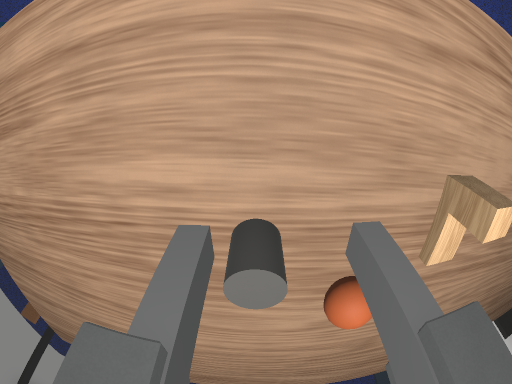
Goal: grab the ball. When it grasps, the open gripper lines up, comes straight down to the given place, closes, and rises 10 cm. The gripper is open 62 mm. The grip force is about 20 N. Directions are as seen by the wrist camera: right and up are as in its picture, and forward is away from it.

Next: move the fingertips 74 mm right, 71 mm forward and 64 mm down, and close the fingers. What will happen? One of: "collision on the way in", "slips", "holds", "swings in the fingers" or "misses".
holds

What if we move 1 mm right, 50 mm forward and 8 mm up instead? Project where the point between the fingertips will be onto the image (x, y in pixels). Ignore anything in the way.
[275, 212]
